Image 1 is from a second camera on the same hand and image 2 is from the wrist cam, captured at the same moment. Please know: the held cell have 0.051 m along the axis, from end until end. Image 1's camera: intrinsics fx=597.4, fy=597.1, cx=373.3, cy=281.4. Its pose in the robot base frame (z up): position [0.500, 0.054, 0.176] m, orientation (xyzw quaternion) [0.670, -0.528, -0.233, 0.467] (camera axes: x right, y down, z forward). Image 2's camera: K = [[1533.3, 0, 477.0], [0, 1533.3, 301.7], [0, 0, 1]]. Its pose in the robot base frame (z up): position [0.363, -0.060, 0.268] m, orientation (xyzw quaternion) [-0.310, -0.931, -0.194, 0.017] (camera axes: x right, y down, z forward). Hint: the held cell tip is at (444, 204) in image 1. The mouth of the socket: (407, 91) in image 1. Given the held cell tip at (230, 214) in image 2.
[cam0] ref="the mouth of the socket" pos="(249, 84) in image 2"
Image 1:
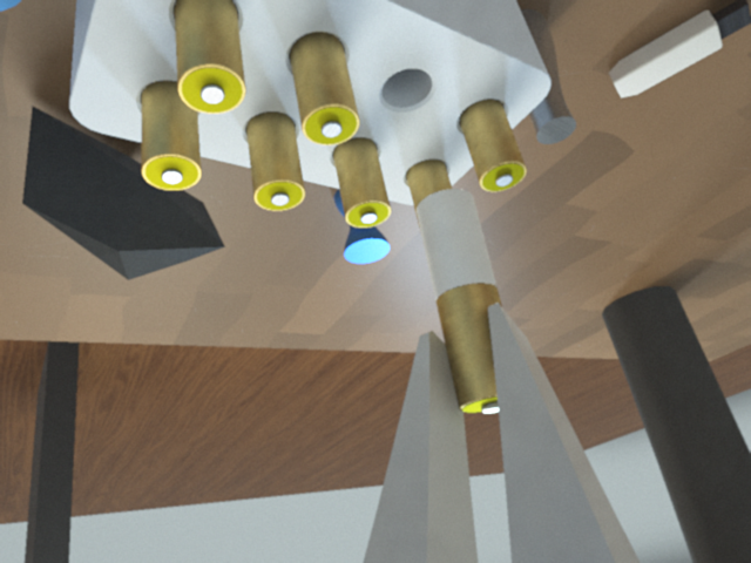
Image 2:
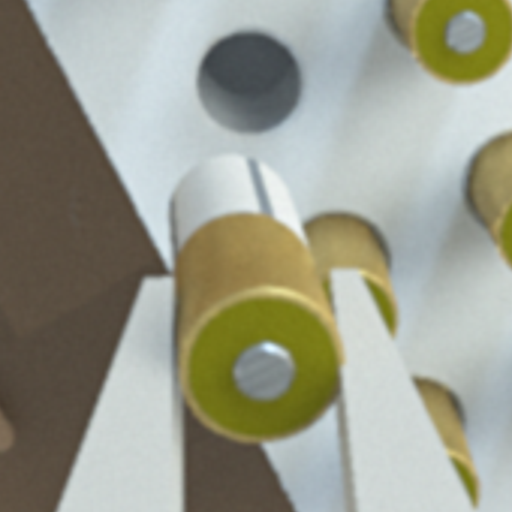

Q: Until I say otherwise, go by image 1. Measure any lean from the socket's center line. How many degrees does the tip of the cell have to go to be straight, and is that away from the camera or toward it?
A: 3°, away from the camera
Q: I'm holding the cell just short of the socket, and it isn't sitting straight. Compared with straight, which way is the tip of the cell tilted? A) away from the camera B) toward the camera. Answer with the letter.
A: B
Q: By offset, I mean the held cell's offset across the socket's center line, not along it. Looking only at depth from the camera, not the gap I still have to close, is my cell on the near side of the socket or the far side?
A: It's on the near side.
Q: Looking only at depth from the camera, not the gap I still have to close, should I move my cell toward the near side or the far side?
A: Toward the far side.
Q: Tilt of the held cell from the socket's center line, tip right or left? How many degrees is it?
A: 2° right
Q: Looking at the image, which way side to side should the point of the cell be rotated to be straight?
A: Left
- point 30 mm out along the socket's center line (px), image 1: (431, 173)
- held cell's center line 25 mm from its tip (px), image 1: (466, 296)
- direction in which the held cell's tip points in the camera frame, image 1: [-0.15, -0.90, 0.40]
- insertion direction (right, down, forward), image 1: [-0.18, -0.87, 0.45]
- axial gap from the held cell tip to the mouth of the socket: 44.4 mm
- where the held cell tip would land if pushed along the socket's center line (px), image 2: (229, 121)
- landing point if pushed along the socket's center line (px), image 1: (407, 75)
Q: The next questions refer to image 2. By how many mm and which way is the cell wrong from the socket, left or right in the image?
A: 3.2 mm left
